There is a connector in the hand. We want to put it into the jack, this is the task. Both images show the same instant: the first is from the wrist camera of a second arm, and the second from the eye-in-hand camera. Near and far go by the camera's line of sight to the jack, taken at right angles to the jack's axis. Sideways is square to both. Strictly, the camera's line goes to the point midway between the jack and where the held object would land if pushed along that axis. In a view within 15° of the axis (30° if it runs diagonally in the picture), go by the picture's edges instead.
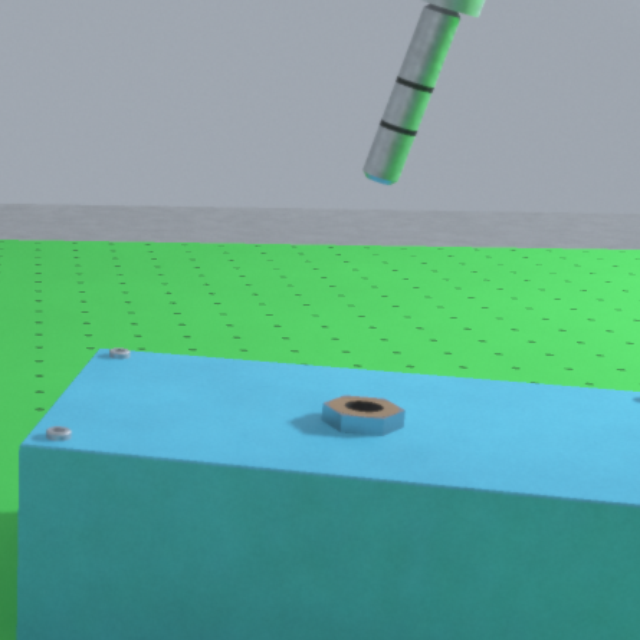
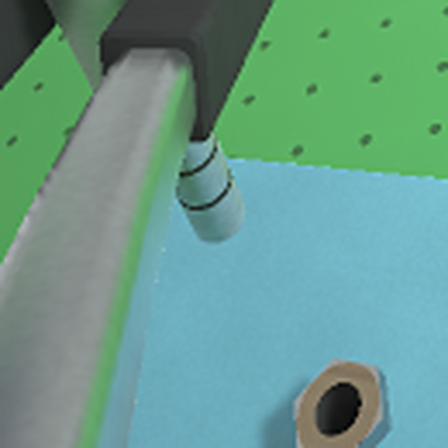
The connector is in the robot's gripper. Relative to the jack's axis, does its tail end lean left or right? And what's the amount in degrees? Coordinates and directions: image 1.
15 degrees right
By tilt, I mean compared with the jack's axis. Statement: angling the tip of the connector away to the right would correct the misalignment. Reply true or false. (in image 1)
true
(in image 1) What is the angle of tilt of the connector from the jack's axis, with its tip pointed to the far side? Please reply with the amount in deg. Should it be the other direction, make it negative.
+1
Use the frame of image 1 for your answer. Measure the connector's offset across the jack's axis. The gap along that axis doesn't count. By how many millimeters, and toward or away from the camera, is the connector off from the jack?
4 mm away from the camera.
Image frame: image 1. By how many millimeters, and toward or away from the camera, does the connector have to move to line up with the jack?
4 mm toward the camera.
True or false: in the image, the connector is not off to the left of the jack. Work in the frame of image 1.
False
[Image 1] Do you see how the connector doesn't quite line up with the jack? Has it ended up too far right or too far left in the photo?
It's ended up too far left.
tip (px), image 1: (378, 180)
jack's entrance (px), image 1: (363, 406)
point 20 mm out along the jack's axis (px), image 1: (374, 297)
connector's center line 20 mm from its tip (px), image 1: (421, 66)
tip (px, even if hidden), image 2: (221, 221)
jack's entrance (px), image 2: (338, 409)
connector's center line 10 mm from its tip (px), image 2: (202, 179)
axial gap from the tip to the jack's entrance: 40 mm
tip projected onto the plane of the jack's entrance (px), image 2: (343, 376)
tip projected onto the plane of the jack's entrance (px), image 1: (358, 399)
